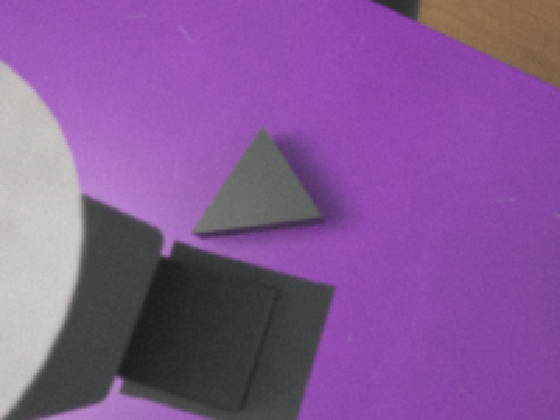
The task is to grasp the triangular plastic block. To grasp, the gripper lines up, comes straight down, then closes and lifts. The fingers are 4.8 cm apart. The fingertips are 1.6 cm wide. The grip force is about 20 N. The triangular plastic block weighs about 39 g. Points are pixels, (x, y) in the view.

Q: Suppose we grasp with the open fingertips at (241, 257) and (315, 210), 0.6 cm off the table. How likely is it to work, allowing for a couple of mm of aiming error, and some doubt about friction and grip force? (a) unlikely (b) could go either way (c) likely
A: b
